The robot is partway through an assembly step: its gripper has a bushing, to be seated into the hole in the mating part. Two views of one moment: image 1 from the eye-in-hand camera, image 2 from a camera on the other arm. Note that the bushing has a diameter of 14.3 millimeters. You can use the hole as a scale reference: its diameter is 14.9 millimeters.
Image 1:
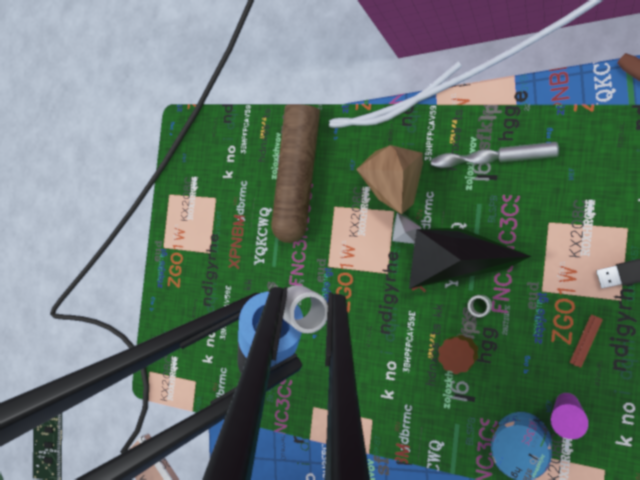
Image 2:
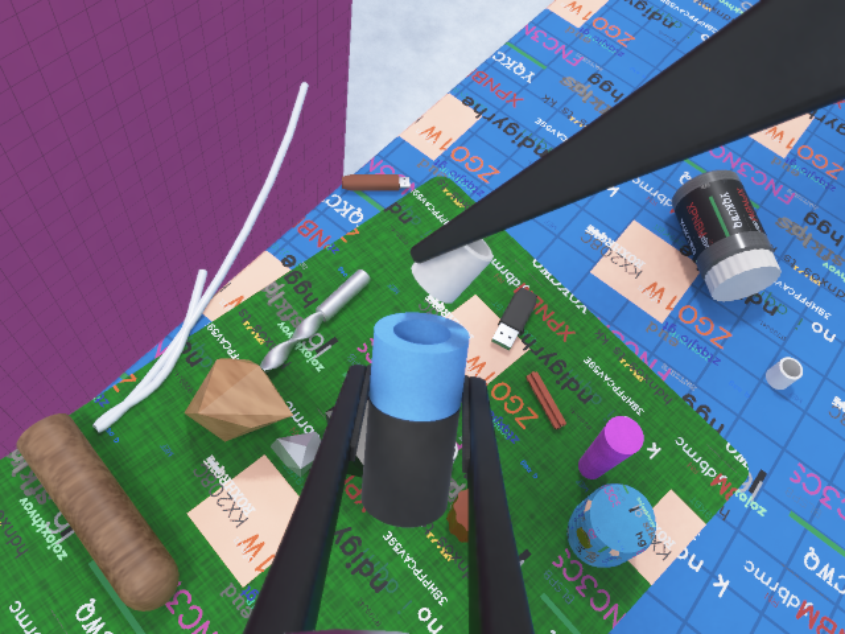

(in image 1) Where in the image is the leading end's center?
[296, 304]
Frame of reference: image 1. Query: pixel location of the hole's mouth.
[271, 321]
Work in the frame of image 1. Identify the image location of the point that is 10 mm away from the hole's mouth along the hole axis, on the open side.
[273, 312]
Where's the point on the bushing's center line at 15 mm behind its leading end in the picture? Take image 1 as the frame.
[308, 312]
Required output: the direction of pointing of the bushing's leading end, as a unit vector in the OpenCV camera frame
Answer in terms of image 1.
[-0.32, -0.08, 0.95]
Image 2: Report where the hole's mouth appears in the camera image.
[422, 331]
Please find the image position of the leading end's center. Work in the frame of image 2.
[433, 283]
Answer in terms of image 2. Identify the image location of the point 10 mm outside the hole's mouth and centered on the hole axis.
[426, 295]
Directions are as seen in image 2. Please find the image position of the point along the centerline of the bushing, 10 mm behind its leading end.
[457, 256]
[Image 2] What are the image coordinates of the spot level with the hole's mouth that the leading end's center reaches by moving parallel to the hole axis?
[429, 318]
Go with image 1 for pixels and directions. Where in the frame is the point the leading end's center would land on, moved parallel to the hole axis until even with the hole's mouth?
[294, 314]
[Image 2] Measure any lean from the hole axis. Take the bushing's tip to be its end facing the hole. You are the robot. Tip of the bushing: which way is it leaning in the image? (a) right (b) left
b
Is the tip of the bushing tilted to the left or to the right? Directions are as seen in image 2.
The tip is tilted to the left.
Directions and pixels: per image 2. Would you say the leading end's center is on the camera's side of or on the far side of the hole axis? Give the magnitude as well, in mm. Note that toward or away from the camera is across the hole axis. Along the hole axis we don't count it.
far side, 9.1 mm
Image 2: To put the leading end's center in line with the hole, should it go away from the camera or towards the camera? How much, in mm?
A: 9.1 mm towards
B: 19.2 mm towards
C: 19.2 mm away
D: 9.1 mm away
A
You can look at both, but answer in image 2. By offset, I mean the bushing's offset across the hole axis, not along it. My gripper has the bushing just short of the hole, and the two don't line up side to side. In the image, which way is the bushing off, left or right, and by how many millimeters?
Right, 1.5 mm
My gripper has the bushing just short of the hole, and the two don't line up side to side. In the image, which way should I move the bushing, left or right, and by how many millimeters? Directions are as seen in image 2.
Left, 1.5 mm
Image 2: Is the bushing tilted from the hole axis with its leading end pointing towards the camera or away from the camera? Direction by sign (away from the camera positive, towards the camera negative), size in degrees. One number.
6
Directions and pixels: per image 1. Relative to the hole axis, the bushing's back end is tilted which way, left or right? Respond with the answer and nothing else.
right
